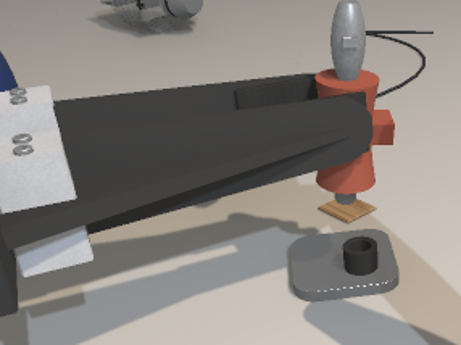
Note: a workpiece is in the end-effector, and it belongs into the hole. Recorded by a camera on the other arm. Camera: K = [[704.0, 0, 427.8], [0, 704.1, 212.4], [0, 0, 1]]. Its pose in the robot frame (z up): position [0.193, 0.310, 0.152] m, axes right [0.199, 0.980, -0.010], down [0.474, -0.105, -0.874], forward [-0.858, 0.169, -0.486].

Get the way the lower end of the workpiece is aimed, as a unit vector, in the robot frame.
[-0.03, -0.08, -1.00]
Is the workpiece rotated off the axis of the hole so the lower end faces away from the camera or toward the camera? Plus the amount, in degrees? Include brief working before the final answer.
If it were straight, the workpiece would be seen about 62° from end-on
It's seen about 61° from end-on
Its tail end leans 62 - 61 = 1° toward the camera, so its lower end points away from the camera
=> 1° away
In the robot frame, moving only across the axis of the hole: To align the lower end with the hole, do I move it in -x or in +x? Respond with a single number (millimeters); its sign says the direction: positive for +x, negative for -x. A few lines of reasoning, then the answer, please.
Move right ≈ 4.1 mm, along [0.07, 1.00, 0.00]
Move away from the camera ≈ 1.5 mm, along [-1.00, 0.07, 0.00]
x: 4.1 × 0.07 + 1.5 × -1.0 = -1.2 mm
=> -1.2
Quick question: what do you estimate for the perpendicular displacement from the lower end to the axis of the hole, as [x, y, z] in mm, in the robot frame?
[-1.2, 4.2, 0.0]
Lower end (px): (345, 200)
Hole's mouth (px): (359, 245)
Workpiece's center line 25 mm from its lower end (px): (346, 136)
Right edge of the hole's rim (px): (371, 244)
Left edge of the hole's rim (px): (348, 246)
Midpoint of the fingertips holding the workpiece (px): (353, 111)
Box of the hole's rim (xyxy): [348, 239, 371, 251]
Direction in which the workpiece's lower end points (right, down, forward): [-0.07, 0.87, 0.49]
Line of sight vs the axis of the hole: 59°
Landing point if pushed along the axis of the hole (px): (349, 248)
